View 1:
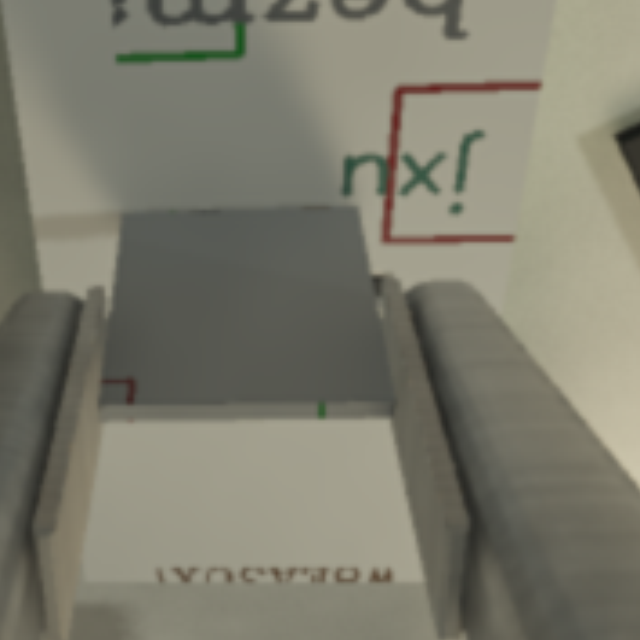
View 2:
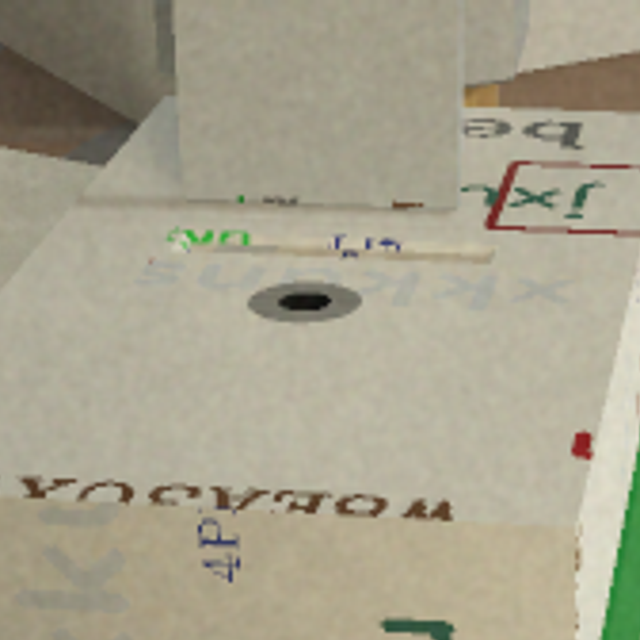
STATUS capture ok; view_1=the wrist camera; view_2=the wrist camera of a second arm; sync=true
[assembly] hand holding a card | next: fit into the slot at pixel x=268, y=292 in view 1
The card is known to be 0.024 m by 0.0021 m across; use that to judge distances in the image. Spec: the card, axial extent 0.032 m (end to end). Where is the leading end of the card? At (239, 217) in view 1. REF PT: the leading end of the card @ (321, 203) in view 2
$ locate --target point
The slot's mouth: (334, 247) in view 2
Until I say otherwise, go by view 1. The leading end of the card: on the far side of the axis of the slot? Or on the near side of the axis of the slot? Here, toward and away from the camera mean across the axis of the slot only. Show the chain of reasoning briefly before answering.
View 1: leading end at (239, 217), slot at (268, 292)
View 2: leading end at (321, 203), slot at (334, 247)
Let g be the gap along the axis, d the offset away from view 1's camera, and s the offset to the right in view 1
s ≈ -2.7 mm
In view 1 it looks -7.8 mm out along the axis: 0.63 g + 0.78 d + 0.01 s = -7.8
In view 2 it looks 3.7 mm out along the axis: 0.95 g - 0.32 d - 0.05 s = 3.7
Solving: g = 0.3 mm, d = -10.2 mm
=> Near side

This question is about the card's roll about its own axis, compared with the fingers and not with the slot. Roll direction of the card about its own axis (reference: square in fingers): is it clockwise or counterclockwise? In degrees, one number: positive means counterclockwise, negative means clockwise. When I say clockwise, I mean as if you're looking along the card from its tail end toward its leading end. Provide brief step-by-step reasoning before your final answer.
Across its leading end, its midline runs from (122, 220) to (358, 214)
Square in the fingers, that would run from (122, 221) to (358, 213)
So it's rolled about 0°
=> 0

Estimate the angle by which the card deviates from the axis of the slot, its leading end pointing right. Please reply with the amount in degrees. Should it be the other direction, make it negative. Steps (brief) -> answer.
Leading end at (239, 217)
30 mm back along its center line: (245, 396)
If it were straight, that would be at (244, 426)
The difference has a component of 1.7 px right
At about 12.04 px/mm, that's 1.7 / 12.04 = 0.1 mm
Its tail end leans asin(0.1 / 30) = 0° that way
=> 0

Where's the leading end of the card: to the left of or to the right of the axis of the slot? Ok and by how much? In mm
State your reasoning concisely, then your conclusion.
Leading end at (239, 217), slot at (268, 292)
Gap along the axis ≈ 0.3 mm
Pushed straight in, it lands at (239, 216)
Its miss has a component of 25.7 px left
Scale that way ≈ 9.56 px/mm
Offset = 25.7 / 9.56 = 2.7 mm
=> Left, 2.7 mm

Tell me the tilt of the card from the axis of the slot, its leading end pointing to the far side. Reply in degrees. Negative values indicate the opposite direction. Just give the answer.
6
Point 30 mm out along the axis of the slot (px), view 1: (278, 503)
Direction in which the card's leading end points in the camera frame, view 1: [0.06, -0.58, 0.81]
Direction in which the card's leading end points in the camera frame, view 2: [-0.01, 0.88, 0.47]
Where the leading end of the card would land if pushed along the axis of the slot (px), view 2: (321, 206)
